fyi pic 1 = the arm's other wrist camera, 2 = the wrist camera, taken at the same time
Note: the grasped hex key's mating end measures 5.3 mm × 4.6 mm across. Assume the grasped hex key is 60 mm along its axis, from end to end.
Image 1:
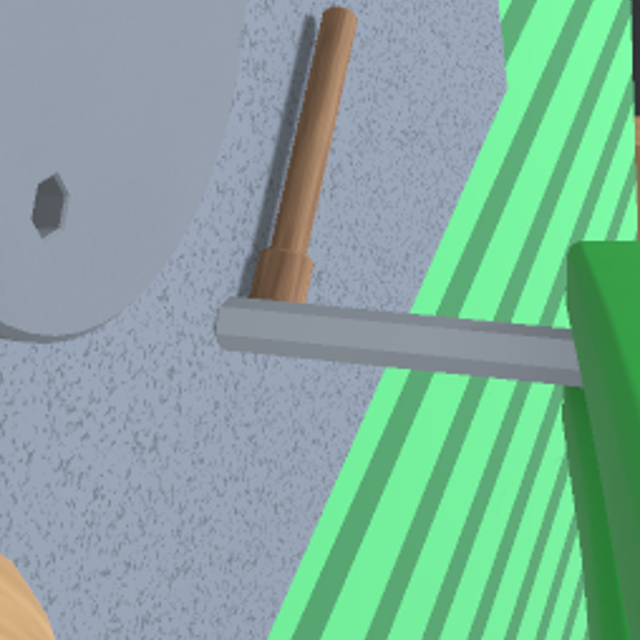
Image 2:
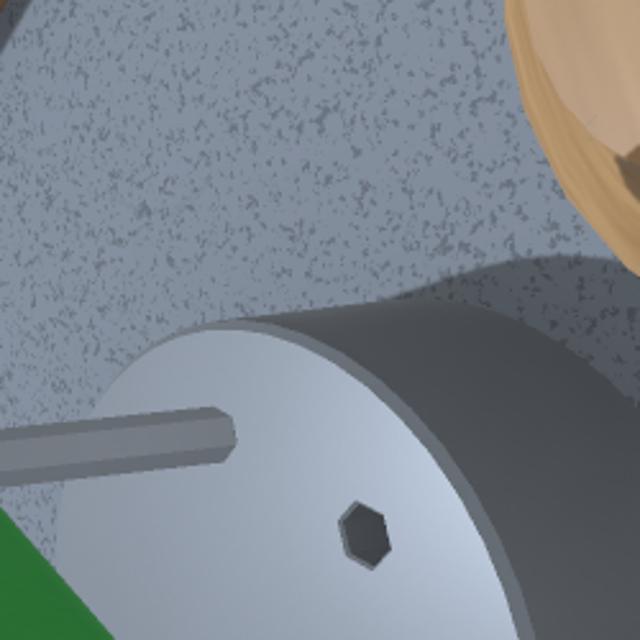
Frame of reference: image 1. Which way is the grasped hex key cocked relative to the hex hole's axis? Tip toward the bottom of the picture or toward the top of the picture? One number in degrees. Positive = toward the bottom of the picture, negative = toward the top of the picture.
2
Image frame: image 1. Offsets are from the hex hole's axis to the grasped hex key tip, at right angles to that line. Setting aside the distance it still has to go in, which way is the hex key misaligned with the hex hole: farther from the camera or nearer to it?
Farther
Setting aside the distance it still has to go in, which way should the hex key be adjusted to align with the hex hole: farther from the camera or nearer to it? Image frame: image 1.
Nearer
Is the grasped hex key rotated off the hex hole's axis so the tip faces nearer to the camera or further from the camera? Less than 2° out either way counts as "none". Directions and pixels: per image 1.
nearer
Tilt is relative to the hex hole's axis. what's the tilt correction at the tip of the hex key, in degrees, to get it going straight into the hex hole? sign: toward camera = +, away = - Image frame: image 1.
-4°
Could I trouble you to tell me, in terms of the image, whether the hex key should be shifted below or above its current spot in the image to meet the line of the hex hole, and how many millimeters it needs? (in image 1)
Above, 9 mm
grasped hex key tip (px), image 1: (222, 322)
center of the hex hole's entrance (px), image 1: (51, 207)
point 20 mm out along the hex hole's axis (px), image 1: (244, 229)
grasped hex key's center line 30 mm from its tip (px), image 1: (528, 353)
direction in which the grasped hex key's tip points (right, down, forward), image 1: [-0.97, -0.09, 0.23]
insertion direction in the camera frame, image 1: [-0.95, -0.11, 0.29]
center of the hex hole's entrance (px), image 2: (364, 535)
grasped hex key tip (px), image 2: (222, 433)
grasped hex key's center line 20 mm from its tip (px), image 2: (26, 455)
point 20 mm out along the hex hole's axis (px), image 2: (189, 565)
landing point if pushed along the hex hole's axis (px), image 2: (358, 414)
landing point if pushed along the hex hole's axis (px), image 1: (79, 303)
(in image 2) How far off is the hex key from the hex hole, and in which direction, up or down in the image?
11 mm up
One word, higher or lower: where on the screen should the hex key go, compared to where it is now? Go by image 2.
lower
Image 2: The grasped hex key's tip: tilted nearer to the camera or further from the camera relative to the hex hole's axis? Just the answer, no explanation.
nearer
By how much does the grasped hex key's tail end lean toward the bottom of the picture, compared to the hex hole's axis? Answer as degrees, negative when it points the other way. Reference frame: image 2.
-2
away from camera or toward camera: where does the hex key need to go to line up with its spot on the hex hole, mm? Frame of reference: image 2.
away from camera, 3 mm
